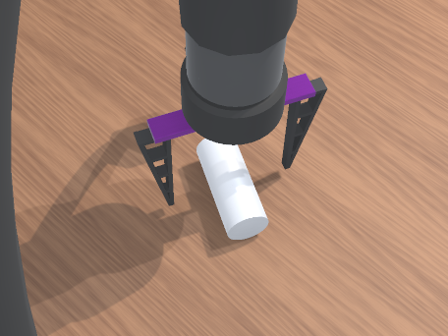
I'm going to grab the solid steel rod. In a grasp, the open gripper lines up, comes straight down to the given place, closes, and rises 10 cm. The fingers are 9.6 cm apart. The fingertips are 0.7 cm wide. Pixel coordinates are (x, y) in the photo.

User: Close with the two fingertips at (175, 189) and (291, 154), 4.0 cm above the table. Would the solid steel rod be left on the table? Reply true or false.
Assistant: true
